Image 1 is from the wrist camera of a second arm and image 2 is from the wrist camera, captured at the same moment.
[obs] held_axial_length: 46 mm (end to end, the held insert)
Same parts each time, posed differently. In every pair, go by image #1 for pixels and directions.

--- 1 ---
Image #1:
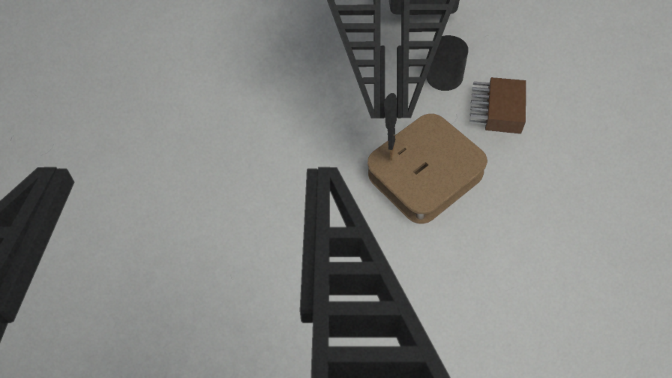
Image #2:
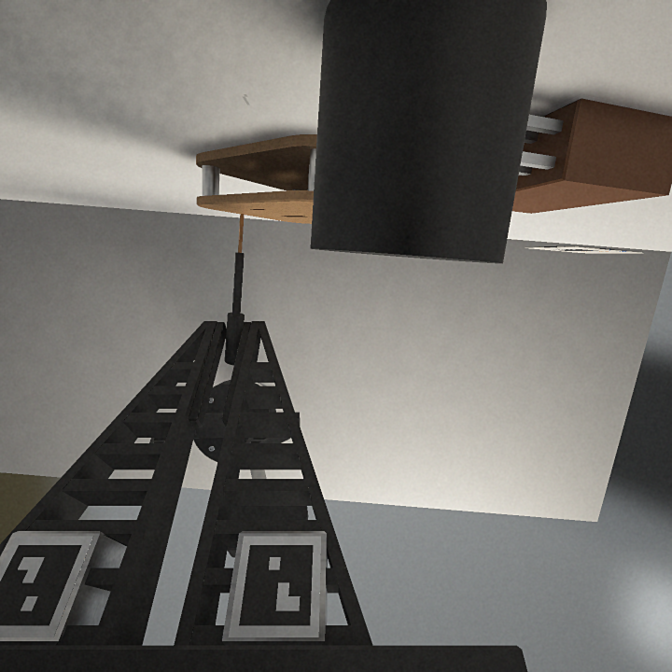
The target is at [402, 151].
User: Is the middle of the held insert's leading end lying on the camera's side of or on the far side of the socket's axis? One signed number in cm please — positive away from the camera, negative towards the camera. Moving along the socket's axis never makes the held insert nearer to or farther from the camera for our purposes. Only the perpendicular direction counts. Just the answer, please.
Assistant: -0.5

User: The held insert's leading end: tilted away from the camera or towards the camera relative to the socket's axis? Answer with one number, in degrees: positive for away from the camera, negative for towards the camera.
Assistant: -2
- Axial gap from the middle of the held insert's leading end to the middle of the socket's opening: 0.1 cm

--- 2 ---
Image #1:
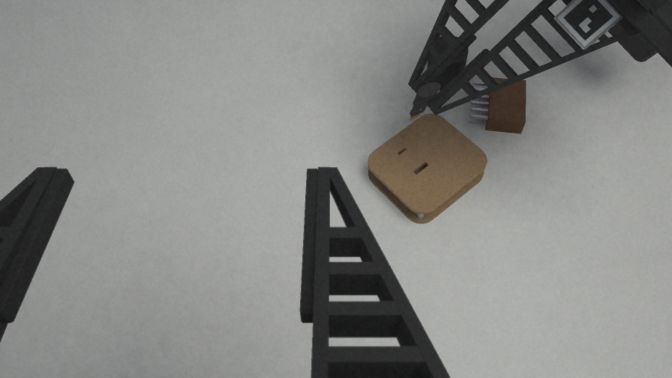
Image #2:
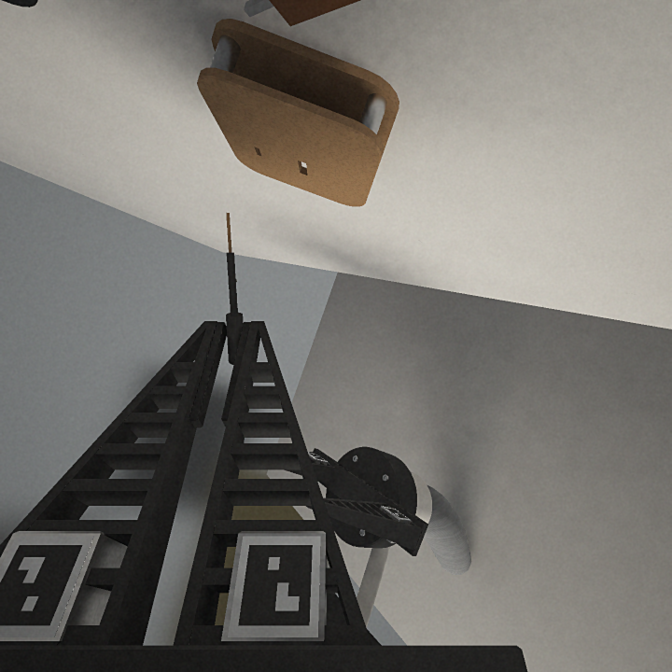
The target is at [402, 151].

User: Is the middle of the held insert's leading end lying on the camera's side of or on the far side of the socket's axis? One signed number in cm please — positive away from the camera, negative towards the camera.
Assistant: 0.5

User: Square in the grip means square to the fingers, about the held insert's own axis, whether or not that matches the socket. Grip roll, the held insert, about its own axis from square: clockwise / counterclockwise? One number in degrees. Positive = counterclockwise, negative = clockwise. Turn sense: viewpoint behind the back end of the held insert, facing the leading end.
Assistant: -16

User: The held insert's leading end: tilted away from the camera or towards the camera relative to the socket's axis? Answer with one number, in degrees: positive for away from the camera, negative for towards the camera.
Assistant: 21
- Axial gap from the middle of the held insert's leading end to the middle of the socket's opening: 2.3 cm

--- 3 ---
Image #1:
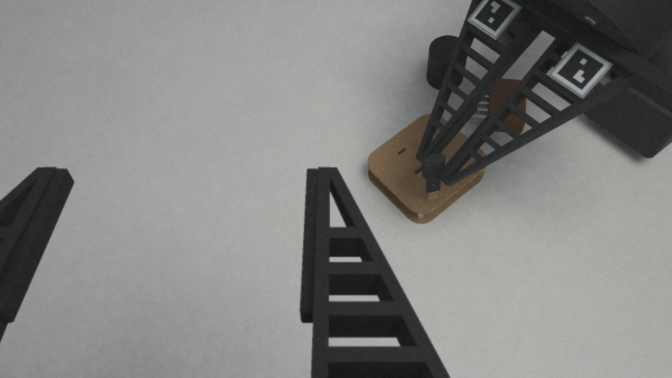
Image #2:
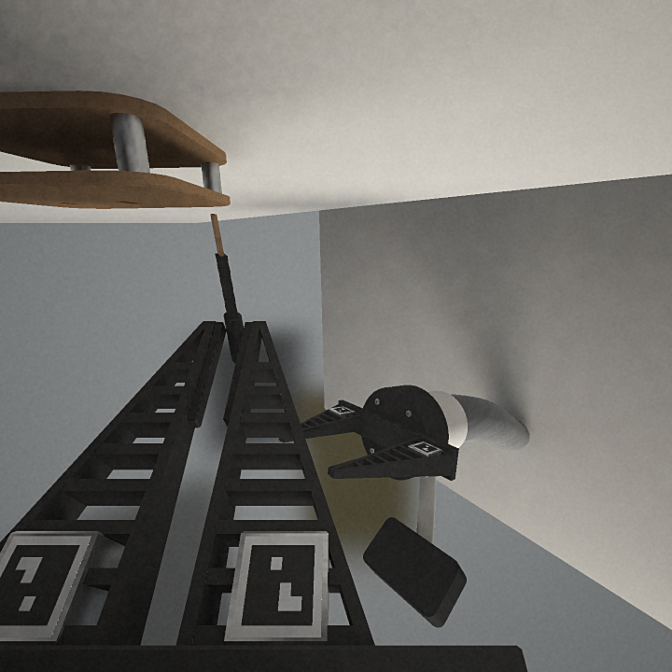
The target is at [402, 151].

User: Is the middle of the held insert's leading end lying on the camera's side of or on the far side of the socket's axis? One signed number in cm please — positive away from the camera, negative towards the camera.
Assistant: -2.9

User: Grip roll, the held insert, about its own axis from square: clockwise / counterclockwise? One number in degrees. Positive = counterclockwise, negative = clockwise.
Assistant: -28

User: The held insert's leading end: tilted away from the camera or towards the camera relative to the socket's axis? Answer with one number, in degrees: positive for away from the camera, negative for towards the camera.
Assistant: 8
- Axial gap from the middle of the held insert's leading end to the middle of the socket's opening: 0.3 cm

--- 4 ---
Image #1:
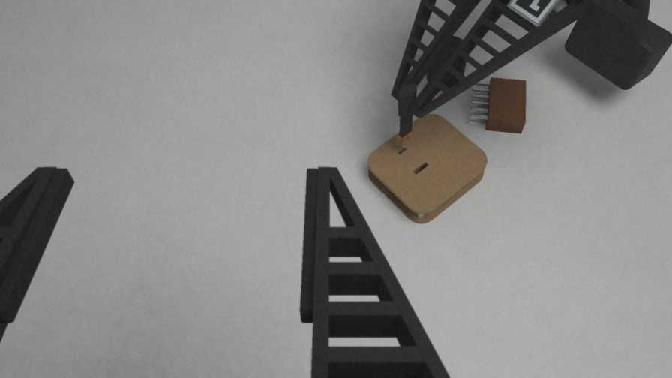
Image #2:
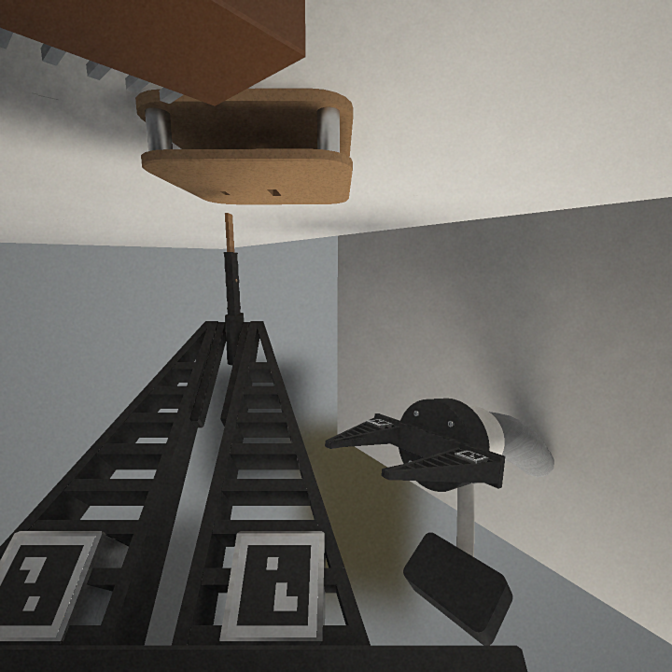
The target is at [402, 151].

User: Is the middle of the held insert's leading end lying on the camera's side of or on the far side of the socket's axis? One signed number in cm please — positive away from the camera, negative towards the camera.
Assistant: 0.0

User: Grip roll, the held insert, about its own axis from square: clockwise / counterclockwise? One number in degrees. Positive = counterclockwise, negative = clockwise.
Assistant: 0

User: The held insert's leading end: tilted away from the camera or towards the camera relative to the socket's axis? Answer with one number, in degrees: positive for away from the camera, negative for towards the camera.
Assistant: 0
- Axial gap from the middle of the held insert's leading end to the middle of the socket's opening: 0.6 cm
